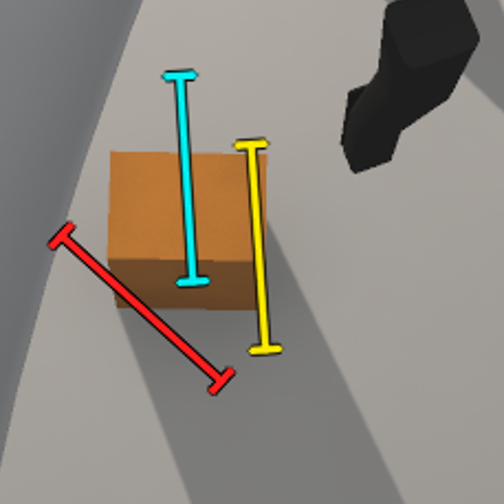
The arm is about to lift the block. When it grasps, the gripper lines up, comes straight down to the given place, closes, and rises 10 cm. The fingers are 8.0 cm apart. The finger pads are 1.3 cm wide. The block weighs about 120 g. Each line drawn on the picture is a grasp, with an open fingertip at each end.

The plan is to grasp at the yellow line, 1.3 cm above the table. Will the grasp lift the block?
Yes
